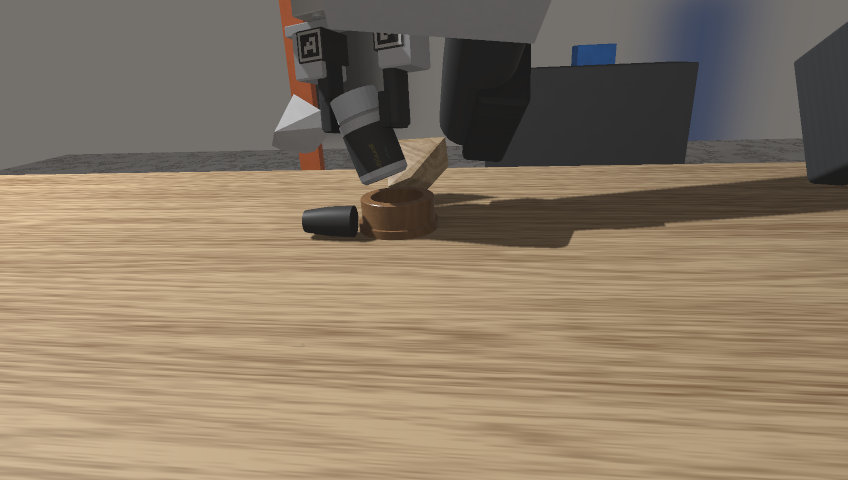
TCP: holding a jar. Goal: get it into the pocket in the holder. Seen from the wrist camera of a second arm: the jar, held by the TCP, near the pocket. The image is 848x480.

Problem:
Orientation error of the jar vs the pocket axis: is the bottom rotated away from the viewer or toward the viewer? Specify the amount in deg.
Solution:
toward, 13.8°

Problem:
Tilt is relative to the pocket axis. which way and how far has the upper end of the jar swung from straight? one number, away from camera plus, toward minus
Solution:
+13.8°

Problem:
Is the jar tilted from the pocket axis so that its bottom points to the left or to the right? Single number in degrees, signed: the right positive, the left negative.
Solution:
18.3

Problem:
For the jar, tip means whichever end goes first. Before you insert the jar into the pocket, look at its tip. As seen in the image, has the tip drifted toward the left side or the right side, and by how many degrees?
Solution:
The right side, 18.3 degrees

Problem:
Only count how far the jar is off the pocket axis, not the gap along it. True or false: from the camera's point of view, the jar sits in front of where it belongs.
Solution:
False

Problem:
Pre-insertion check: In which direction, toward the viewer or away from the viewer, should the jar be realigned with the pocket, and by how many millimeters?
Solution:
Toward the viewer, 3.7 mm

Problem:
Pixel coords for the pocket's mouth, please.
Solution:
(397, 195)

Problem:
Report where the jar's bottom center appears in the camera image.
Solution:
(386, 177)

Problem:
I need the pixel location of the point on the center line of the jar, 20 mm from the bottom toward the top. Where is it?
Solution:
(372, 143)

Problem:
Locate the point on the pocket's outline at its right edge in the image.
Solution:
(423, 194)

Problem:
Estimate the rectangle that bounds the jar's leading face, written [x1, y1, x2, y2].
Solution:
[366, 169, 405, 185]

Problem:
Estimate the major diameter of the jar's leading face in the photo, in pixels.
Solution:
42 px

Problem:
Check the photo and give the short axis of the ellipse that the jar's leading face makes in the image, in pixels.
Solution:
1 px

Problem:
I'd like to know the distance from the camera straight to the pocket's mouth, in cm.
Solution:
27.0 cm

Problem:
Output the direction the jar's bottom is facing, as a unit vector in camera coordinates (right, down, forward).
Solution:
[0.37, 0.92, 0.13]

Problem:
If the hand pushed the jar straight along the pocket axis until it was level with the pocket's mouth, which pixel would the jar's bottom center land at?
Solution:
(387, 194)

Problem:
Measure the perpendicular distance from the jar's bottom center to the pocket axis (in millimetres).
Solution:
6.7 mm
